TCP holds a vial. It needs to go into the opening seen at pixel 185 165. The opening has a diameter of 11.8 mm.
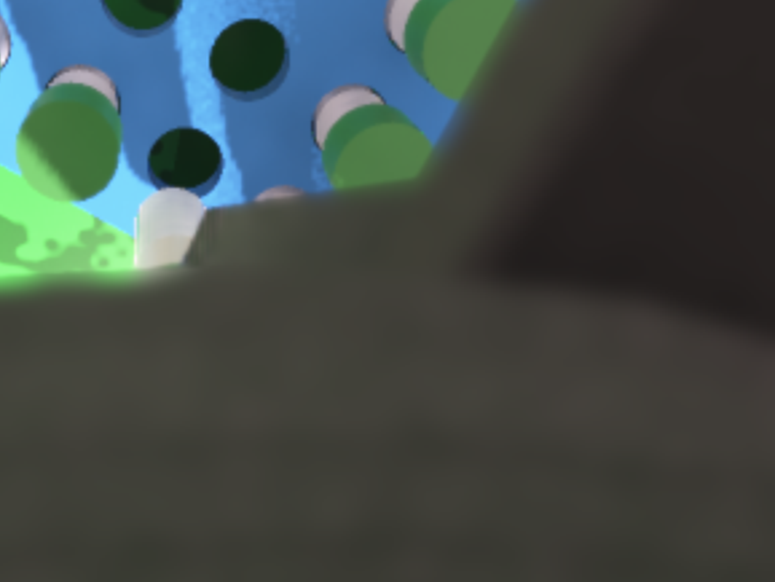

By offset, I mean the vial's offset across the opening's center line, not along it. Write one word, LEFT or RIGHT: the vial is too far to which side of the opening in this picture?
LEFT
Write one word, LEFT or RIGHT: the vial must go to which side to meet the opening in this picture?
RIGHT
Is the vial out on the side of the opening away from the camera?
Yes
